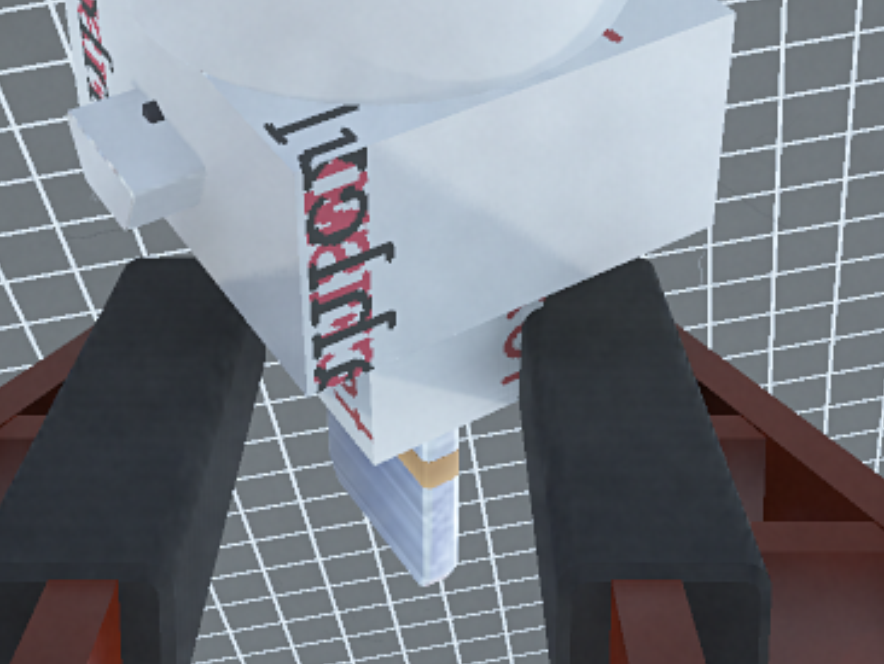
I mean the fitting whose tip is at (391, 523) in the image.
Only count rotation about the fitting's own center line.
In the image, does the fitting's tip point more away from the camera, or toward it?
Away
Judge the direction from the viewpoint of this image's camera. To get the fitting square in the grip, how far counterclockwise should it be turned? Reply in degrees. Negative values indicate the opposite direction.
-32
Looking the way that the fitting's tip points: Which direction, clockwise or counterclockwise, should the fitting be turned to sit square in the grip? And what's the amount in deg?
32° clockwise
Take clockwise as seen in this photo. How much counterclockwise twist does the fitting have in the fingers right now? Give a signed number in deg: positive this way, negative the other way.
32
